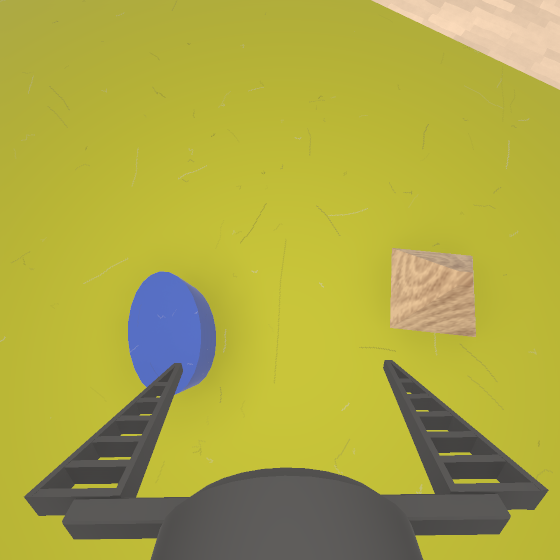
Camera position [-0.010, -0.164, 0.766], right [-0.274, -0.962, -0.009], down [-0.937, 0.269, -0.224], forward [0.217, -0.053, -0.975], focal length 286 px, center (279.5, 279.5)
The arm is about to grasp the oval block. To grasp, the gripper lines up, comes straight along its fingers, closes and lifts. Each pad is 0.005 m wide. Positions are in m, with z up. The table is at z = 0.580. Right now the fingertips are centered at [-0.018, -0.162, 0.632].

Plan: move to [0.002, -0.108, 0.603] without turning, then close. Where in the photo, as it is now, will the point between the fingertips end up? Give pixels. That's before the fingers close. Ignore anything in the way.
[179, 352]

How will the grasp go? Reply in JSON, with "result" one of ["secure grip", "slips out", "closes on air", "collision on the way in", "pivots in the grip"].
{"result": "secure grip"}
